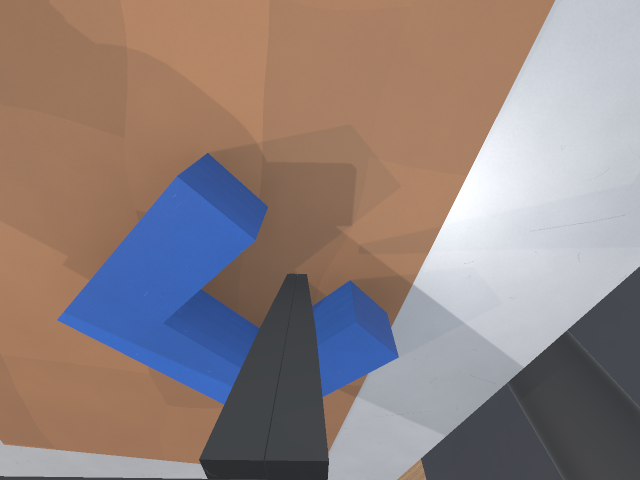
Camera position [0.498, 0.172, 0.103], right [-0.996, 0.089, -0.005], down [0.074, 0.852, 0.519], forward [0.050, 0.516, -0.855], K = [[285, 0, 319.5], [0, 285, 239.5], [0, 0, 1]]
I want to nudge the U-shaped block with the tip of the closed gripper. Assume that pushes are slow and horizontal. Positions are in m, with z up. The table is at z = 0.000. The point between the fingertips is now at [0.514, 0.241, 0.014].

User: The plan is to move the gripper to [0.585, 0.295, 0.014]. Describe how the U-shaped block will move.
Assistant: It slides along with almost no turn.
